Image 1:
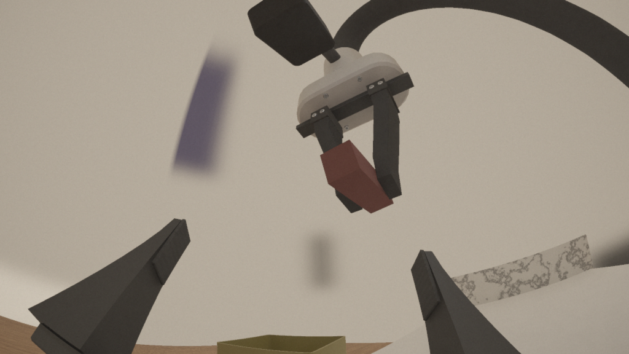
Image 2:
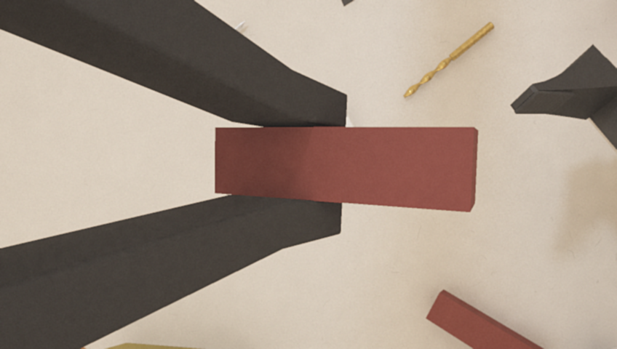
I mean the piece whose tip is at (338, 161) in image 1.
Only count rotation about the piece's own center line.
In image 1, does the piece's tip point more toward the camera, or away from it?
toward
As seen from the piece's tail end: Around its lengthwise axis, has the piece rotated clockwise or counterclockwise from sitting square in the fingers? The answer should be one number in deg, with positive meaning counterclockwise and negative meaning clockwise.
-4.4
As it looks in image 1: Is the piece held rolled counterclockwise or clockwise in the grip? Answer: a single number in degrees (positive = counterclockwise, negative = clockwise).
4.4
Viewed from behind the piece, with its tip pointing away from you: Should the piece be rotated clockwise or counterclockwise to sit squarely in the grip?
counterclockwise
